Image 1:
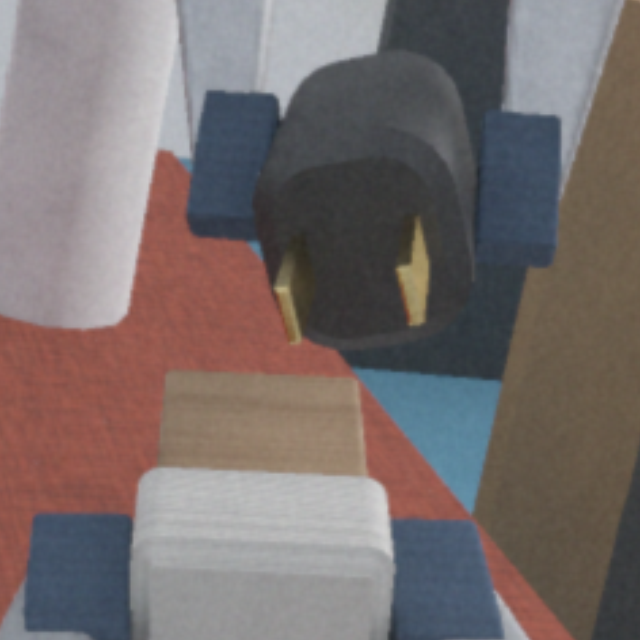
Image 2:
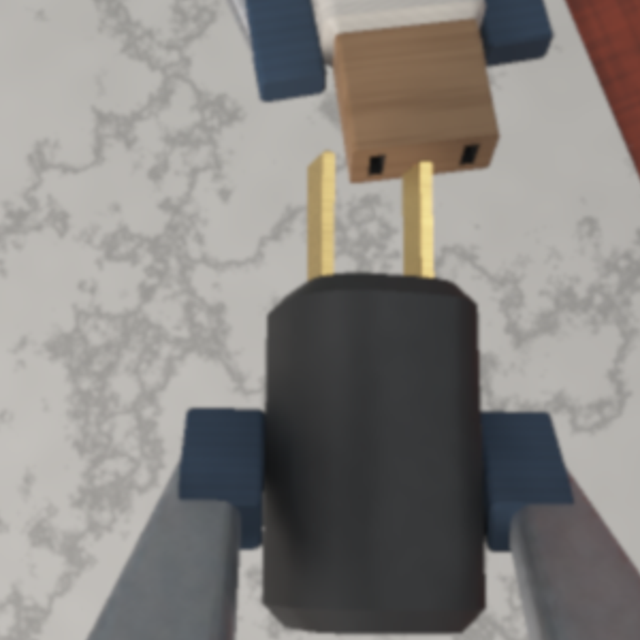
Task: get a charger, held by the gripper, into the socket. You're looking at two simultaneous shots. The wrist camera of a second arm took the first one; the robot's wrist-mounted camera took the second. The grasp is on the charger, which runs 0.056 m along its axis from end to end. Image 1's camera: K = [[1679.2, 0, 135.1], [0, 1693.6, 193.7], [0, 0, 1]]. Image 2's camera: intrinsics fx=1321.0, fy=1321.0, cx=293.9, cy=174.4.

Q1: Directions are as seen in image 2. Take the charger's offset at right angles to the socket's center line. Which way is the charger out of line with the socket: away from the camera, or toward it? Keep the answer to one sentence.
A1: It is out of line toward the camera.
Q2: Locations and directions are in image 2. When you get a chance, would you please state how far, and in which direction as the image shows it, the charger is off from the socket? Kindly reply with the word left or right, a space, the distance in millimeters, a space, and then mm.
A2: left 7 mm
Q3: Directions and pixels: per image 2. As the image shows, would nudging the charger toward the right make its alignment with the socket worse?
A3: No
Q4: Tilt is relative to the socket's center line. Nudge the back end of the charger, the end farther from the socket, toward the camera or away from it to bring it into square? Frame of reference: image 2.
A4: Toward the camera
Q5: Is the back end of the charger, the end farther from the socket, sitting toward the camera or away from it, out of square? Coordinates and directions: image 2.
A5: Away from it
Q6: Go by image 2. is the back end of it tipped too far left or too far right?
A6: left
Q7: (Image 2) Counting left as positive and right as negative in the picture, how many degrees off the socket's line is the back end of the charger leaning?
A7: 8°
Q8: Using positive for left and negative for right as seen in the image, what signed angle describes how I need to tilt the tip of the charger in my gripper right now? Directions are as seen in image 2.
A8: 8°
